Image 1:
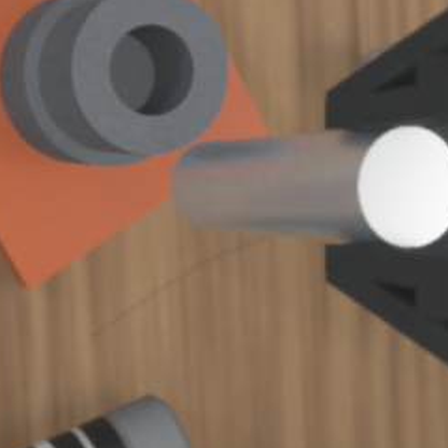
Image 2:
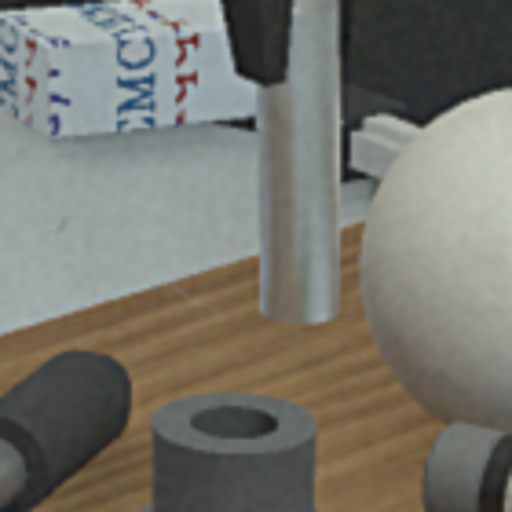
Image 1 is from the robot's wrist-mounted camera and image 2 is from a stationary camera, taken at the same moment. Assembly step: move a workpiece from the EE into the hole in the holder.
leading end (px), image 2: (300, 309)
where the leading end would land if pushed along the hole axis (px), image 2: (298, 391)
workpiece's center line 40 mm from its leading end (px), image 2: (297, 21)
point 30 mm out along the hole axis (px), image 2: (238, 208)

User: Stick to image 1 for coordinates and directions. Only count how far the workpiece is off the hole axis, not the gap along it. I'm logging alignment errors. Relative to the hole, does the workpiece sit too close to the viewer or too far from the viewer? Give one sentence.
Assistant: It sits too far from the viewer.

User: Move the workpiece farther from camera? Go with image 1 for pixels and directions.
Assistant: No
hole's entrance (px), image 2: (234, 422)
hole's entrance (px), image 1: (152, 70)
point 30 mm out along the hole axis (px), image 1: (255, 58)
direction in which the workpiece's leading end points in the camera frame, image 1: [-0.37, 0.00, 0.93]
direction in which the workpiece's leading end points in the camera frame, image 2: [-0.04, 0.86, 0.51]
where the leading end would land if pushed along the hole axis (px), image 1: (172, 181)

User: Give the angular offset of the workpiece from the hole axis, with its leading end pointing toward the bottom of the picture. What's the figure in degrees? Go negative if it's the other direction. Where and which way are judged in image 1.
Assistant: +2
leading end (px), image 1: (210, 185)
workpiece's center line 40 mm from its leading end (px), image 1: (394, 186)

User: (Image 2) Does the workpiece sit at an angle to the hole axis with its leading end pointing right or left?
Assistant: right

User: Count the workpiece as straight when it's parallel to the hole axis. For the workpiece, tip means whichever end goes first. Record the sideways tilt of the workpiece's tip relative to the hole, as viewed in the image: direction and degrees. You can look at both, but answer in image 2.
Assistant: Right, 2°

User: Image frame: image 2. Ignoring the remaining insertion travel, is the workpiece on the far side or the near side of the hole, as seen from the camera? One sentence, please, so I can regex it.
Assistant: It is on the far side.

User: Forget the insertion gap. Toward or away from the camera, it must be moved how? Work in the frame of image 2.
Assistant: Toward the camera

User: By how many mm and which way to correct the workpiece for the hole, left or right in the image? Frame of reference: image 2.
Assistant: 8.5 mm left

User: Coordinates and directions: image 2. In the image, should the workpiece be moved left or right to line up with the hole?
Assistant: Left
